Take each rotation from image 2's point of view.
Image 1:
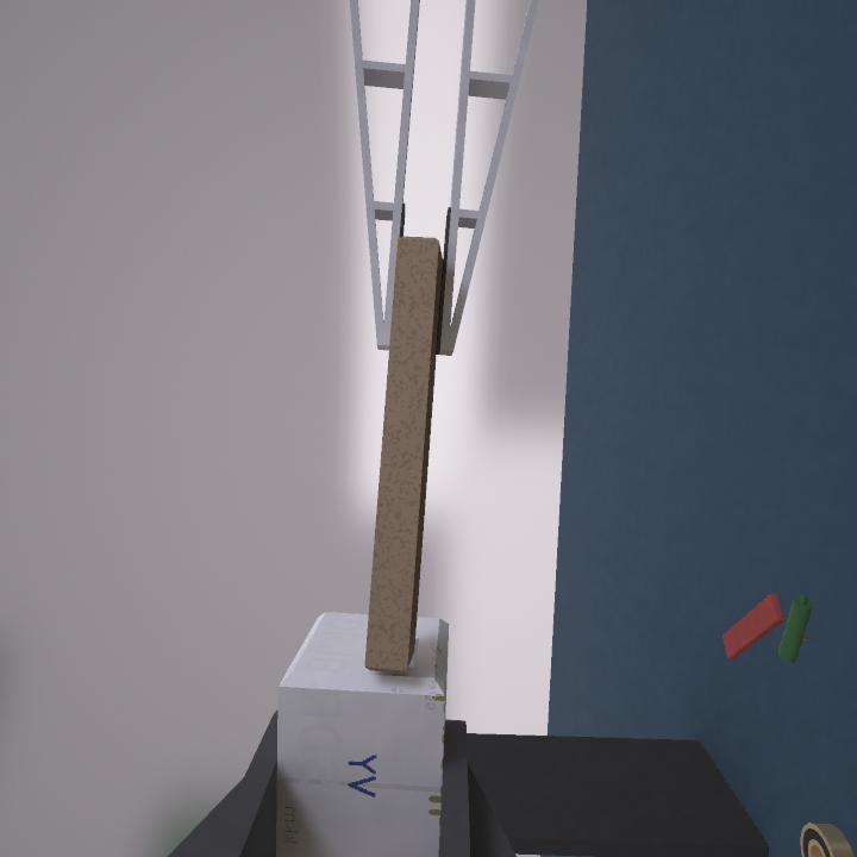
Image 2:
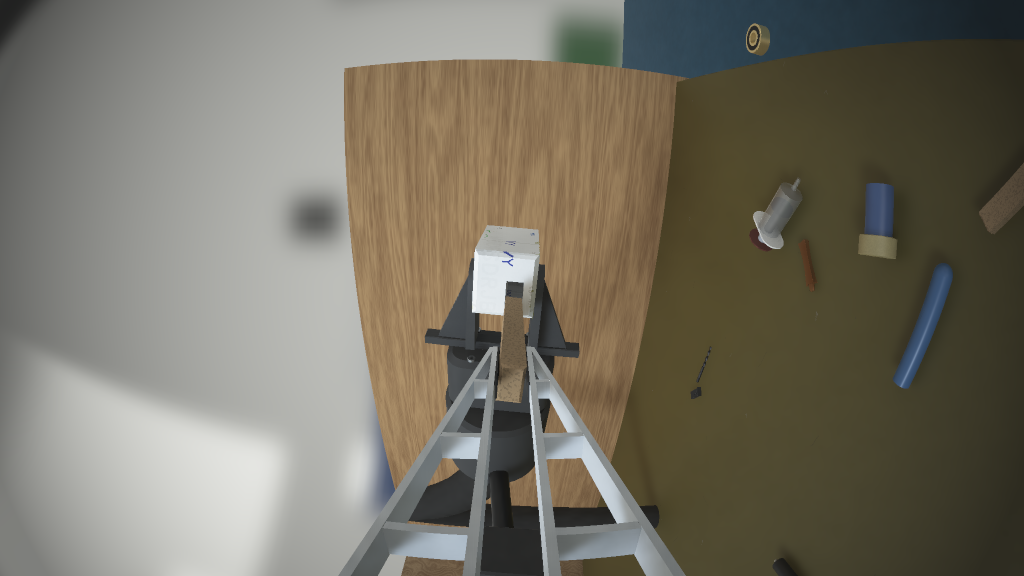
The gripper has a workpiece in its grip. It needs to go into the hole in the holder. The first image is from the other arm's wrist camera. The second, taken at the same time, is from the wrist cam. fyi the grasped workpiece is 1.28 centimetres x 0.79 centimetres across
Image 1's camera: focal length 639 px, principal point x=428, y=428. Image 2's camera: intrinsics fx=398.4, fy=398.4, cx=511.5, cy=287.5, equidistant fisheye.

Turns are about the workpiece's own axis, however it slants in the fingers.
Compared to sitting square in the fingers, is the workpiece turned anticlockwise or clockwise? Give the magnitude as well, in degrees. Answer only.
7.2° clockwise
